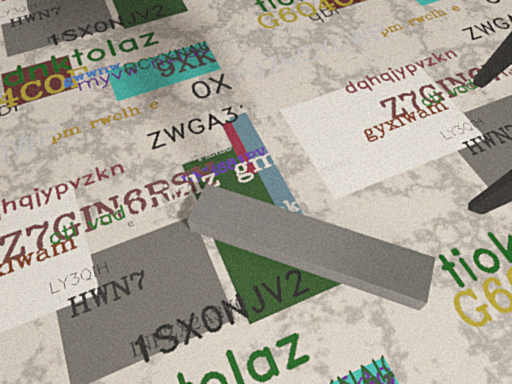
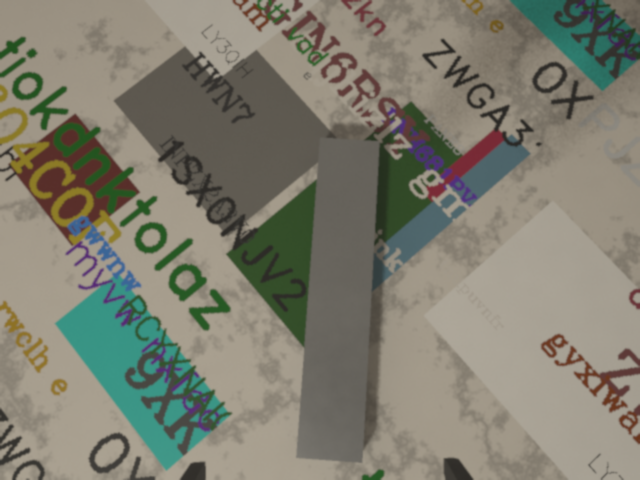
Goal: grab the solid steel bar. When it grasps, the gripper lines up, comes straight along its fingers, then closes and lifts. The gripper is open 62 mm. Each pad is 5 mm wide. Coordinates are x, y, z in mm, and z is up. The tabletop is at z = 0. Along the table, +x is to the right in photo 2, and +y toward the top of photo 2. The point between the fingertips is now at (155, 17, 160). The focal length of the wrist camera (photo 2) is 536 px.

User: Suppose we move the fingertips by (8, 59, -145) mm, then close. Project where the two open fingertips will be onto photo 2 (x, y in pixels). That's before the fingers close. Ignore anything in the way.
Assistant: (281, 292) and (395, 290)

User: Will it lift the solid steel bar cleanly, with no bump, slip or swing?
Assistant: Yes.

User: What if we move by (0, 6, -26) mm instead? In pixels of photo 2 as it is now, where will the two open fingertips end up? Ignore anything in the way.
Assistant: (224, 427) and (424, 424)

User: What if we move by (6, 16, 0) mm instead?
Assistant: (229, 407) and (462, 403)

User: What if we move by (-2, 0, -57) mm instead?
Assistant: (235, 432) and (404, 429)

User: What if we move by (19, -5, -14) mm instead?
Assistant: (283, 477) and (502, 474)

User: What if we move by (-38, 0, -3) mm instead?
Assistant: (65, 467) and (298, 463)

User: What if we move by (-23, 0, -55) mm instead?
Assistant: (175, 433) and (346, 431)

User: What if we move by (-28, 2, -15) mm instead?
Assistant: (121, 448) and (335, 445)
